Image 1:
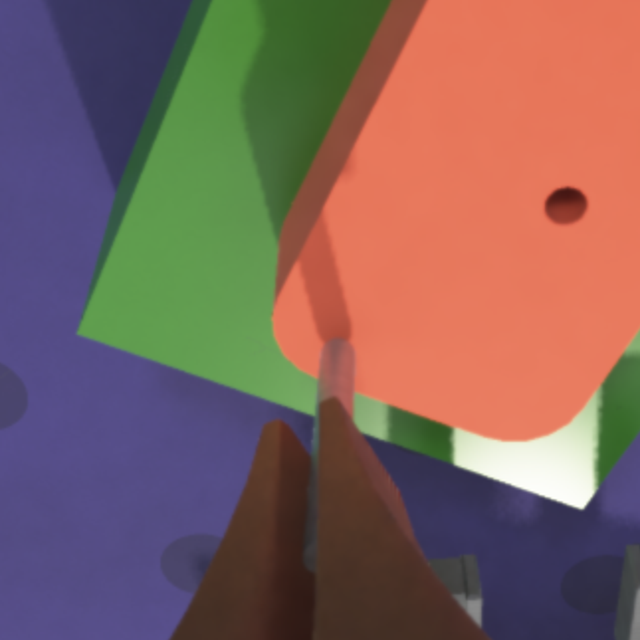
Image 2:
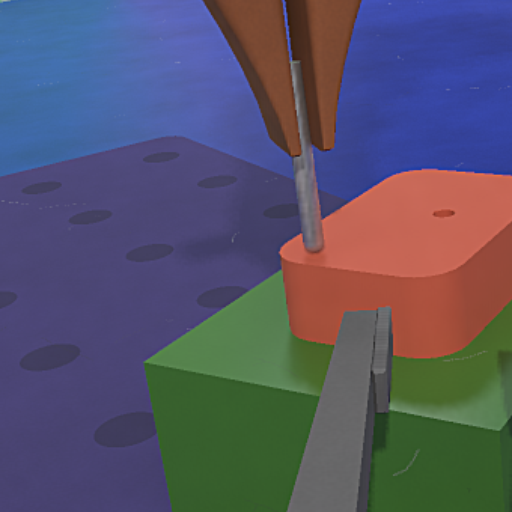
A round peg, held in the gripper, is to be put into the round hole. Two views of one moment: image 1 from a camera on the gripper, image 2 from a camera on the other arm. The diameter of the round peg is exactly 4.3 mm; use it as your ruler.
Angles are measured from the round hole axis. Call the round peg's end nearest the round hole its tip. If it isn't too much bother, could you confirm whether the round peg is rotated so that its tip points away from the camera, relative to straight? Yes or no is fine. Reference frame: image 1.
Yes

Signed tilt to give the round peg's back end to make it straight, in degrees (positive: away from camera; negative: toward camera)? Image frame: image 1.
+5°

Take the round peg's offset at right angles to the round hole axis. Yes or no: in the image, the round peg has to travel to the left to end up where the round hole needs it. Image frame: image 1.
No

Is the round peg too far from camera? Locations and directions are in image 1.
Yes

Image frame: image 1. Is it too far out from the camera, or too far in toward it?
Too far out from the camera, 15.8 mm.
